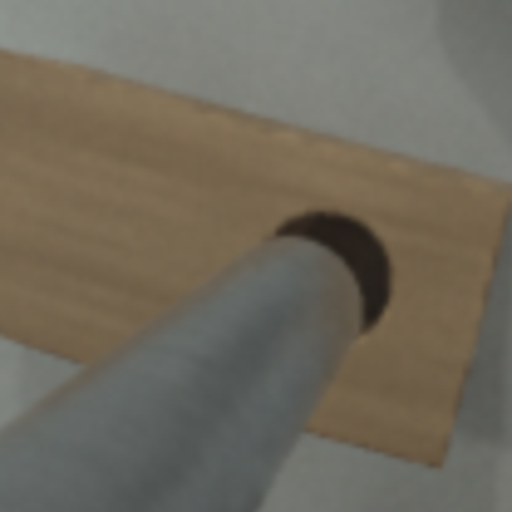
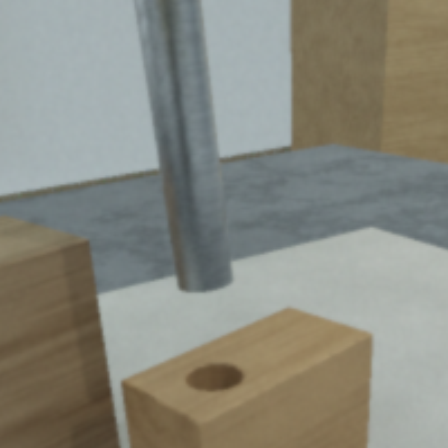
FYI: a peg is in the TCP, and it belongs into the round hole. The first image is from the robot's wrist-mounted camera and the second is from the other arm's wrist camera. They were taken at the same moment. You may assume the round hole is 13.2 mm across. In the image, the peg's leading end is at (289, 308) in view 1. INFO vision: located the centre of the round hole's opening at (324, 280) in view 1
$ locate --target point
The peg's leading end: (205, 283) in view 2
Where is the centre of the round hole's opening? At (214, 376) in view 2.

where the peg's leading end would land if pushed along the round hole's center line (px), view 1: (326, 284)
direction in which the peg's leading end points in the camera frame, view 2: [0.14, 0.90, 0.42]
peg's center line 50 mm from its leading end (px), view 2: (169, 19)
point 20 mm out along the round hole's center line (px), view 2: (208, 293)
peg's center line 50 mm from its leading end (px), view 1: (137, 477)
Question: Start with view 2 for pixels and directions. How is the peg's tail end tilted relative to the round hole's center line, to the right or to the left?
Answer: left
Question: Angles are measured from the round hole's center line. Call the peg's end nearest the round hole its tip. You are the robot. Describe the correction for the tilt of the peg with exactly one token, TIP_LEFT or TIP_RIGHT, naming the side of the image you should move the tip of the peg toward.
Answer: TIP_LEFT
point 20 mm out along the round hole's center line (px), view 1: (291, 300)
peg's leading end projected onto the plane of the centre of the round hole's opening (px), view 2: (212, 376)
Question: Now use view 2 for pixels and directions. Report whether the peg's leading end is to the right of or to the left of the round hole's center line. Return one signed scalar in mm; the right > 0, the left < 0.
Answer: 0
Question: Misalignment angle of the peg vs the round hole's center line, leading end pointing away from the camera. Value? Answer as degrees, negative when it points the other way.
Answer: -2
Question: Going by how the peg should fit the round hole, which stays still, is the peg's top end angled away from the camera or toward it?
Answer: The top end is angled 2 degrees away from the camera.
